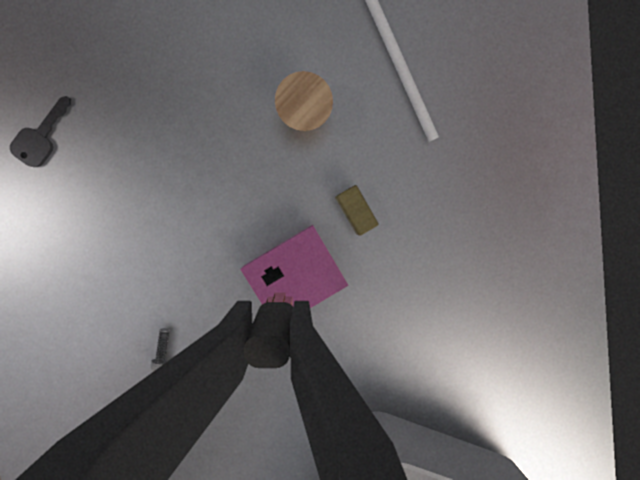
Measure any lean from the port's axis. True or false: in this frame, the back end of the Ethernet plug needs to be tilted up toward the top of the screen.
True

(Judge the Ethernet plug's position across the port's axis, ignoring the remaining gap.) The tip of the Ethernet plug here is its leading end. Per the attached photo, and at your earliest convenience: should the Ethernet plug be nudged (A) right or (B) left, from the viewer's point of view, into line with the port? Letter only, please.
B

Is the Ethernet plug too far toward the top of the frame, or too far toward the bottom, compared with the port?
Too far toward the bottom

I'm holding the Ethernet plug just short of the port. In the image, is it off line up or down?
down

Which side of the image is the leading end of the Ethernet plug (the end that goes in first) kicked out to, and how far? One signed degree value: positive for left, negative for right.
-4°

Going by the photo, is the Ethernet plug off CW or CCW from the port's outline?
It's off 30° CW.

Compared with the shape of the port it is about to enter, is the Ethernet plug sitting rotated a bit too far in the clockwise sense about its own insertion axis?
Yes

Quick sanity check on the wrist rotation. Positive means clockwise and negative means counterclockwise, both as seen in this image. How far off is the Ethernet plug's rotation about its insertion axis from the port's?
30°
